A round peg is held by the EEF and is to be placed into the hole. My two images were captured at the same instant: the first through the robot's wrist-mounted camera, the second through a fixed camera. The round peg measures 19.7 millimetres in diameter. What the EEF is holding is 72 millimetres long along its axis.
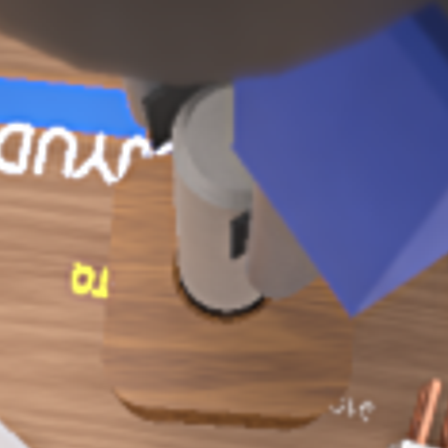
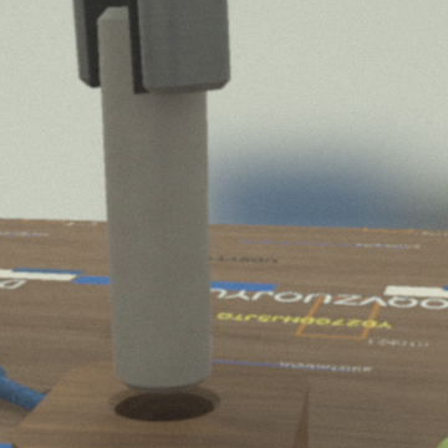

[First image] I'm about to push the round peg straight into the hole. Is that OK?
Yes. It's lined up and straight, so slide it straight in.
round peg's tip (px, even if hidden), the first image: (226, 265)
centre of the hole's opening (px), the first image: (225, 270)
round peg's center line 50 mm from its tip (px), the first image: (236, 188)
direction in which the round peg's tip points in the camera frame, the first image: [0.04, 0.07, 1.00]
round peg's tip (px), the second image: (162, 380)
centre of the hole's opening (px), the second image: (164, 401)
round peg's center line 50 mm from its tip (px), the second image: (155, 127)
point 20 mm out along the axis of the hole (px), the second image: (161, 305)
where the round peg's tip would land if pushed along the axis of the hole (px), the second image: (163, 401)
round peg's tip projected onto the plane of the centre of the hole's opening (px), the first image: (225, 270)
